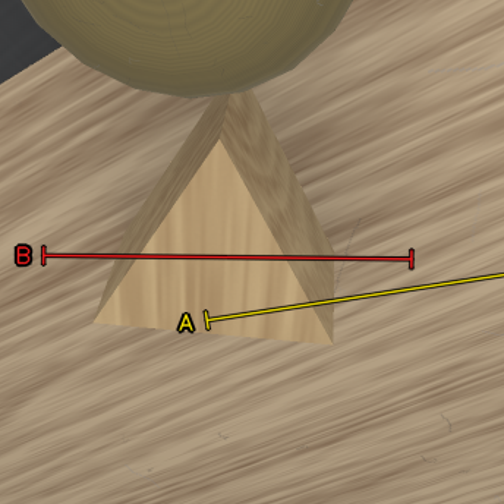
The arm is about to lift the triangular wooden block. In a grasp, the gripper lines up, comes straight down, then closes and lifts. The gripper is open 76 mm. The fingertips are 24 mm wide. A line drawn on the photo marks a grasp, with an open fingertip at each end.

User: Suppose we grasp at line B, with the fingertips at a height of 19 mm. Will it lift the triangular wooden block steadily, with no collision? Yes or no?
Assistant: Yes
